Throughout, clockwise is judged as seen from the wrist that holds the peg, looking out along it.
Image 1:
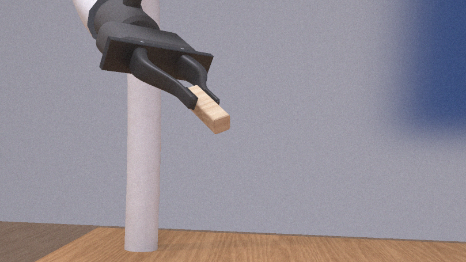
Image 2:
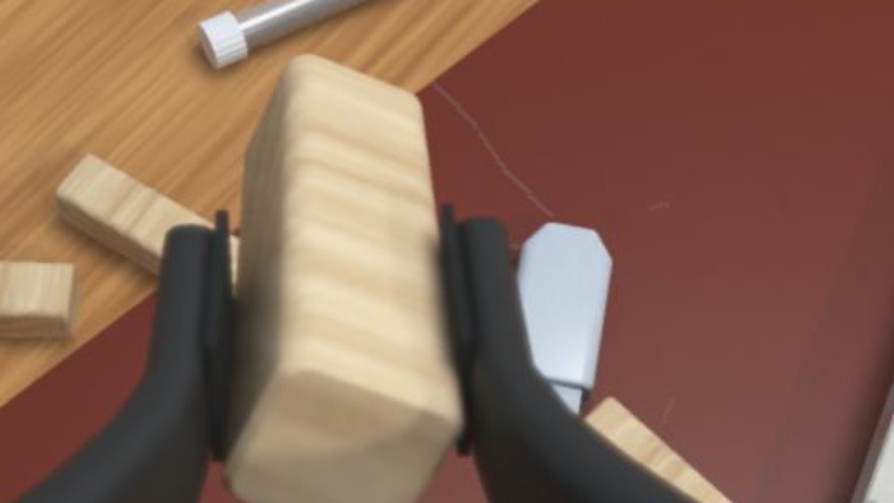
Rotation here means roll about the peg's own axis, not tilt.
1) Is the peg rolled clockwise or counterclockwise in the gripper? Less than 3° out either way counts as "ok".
clockwise
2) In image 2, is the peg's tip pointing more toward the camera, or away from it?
away
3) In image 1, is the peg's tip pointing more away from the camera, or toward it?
toward
